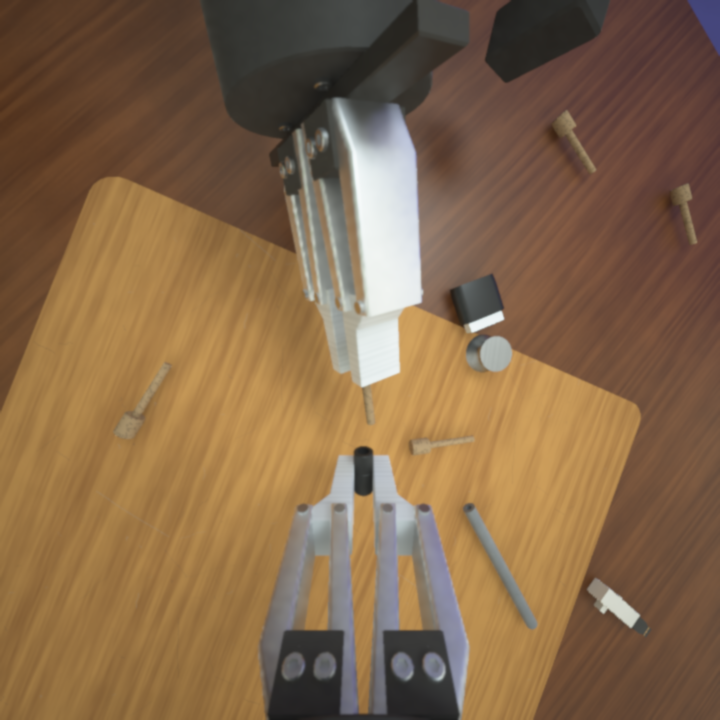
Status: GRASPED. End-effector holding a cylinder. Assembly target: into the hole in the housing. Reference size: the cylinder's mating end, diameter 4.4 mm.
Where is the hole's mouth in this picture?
[363, 451]

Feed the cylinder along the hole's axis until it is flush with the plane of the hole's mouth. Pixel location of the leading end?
[370, 442]

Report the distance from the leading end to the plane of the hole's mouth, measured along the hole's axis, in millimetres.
11 mm

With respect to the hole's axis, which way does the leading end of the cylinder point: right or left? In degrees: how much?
Right, 7°

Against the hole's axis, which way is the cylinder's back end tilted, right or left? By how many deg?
Left, 7°

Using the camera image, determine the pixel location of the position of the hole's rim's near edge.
[363, 454]

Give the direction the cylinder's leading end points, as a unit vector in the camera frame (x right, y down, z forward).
[0.12, 0.92, 0.38]

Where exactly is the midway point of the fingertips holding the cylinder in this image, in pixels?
[365, 370]

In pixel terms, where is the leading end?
[371, 422]

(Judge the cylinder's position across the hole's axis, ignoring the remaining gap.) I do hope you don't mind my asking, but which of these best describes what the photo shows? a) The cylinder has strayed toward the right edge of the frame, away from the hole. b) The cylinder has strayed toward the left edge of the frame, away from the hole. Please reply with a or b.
a

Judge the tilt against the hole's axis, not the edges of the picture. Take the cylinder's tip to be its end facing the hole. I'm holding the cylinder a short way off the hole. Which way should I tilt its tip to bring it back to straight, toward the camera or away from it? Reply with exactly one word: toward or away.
toward

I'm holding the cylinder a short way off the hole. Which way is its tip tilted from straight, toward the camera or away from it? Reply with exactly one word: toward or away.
away

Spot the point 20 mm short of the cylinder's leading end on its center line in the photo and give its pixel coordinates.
[366, 388]

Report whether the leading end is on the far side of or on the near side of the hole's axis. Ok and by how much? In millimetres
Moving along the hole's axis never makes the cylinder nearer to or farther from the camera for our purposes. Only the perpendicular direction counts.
Far side, 8 mm

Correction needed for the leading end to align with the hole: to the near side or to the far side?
Near side

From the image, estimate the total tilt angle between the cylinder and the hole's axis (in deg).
8°
